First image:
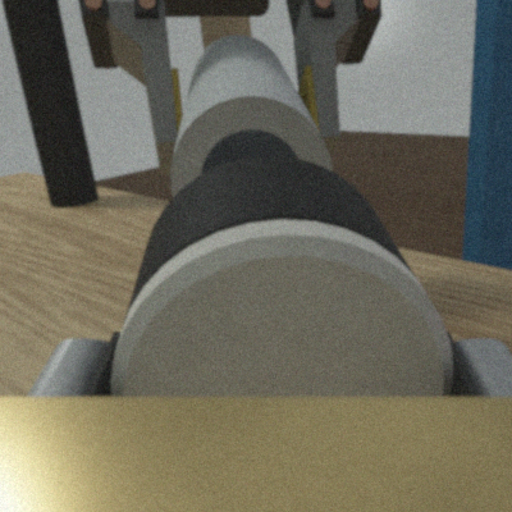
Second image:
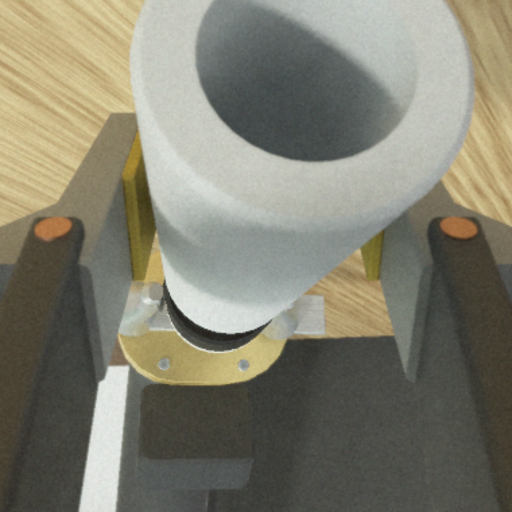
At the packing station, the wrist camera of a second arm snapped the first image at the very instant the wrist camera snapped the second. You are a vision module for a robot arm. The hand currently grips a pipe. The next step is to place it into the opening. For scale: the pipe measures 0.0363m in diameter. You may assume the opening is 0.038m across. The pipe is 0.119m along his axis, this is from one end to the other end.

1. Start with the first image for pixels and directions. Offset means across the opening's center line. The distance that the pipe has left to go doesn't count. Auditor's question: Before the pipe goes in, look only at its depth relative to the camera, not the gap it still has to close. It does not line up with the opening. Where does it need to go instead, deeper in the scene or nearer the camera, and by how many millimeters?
Deeper in the scene, 3.1 mm

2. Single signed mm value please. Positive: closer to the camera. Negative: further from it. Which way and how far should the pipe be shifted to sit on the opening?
-3.1

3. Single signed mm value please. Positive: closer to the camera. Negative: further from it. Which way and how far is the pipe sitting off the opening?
3.1
